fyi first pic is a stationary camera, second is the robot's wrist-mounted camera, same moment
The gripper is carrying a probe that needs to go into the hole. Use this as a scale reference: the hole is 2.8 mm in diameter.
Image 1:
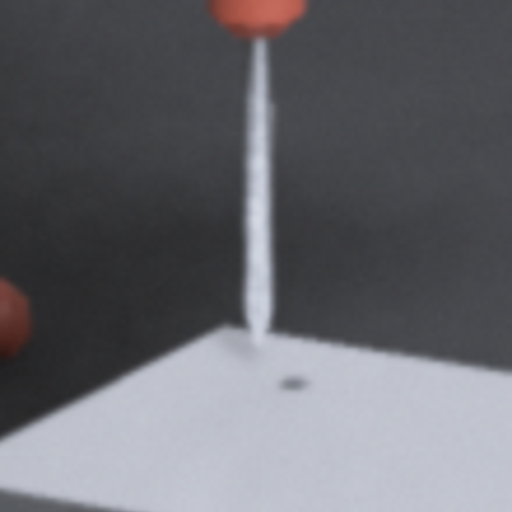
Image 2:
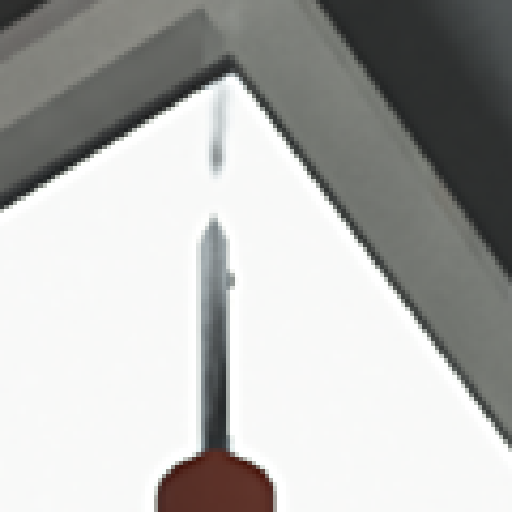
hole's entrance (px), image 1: [293, 384]
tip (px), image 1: [258, 346]
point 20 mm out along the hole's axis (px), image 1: [283, 133]
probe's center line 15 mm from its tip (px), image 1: [257, 167]
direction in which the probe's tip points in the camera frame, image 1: [-0.06, 0.91, 0.41]
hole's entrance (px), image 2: [216, 280]
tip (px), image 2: [213, 212]
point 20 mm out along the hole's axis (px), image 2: [222, 447]
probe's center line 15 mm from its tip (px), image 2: [214, 355]
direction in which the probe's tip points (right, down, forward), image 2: [0.00, -0.67, 0.74]
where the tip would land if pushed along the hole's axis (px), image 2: [213, 203]
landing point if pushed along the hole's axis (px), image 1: [259, 362]

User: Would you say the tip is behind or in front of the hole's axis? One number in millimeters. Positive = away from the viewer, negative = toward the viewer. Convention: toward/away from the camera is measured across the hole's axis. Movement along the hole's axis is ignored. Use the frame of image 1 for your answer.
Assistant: 5.5

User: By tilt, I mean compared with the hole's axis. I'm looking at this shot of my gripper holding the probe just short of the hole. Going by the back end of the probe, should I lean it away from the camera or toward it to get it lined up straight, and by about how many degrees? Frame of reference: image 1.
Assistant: Away from the camera, 6.3°

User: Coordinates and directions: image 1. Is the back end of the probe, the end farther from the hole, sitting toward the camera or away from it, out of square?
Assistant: Toward the camera

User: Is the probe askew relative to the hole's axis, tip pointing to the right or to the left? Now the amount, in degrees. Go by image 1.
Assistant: 1.8° left

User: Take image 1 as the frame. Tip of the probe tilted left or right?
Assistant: Left

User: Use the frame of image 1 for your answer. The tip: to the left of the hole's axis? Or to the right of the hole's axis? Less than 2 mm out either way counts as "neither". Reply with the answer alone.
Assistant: left

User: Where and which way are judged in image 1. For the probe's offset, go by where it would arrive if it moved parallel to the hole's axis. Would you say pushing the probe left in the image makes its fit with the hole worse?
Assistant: Yes

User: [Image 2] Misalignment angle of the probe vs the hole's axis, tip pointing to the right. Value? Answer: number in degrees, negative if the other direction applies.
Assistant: 1.0
